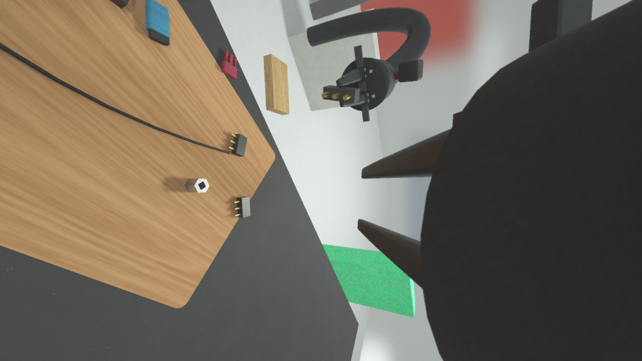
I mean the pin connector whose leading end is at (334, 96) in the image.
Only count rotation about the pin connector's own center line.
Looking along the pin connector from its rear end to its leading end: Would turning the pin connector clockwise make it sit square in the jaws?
yes
